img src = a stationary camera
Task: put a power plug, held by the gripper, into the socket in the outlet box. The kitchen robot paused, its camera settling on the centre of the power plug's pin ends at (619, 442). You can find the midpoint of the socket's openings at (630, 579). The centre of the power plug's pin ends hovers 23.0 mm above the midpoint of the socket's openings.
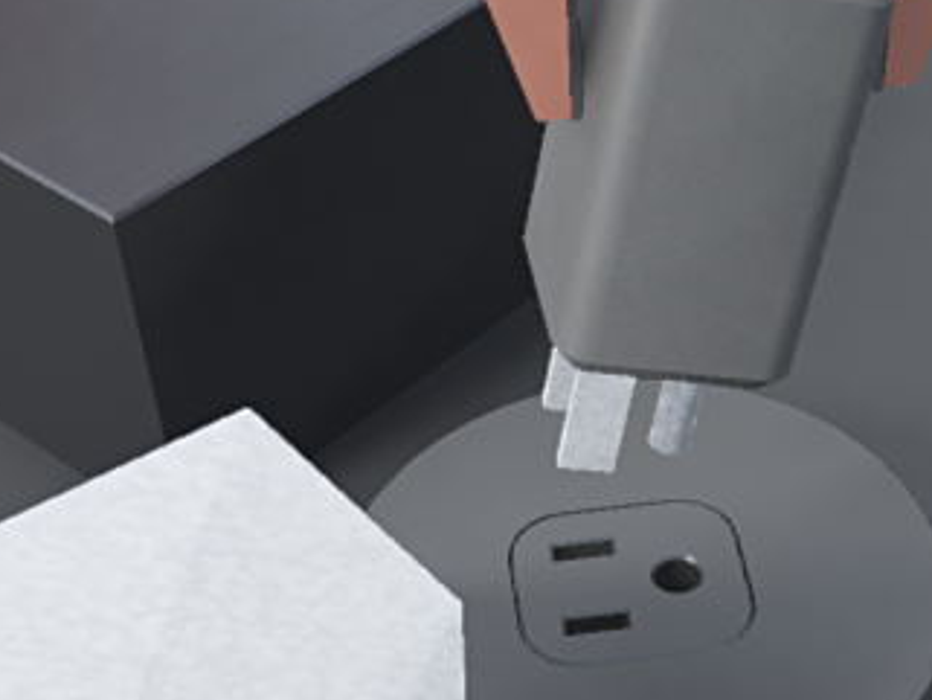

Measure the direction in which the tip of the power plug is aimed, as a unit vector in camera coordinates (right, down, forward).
[-0.21, 0.83, 0.52]
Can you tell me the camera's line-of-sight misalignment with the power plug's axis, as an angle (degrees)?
60°
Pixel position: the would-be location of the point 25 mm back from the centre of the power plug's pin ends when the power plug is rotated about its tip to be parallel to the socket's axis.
(613, 270)
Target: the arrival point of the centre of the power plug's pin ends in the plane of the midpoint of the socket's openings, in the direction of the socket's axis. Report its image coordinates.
(623, 580)
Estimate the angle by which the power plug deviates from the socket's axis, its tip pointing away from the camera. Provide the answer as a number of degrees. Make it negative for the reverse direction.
-11
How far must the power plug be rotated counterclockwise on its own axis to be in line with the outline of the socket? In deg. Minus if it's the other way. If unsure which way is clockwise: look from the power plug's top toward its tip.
0
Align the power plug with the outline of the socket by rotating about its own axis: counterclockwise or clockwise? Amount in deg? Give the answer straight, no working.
0°
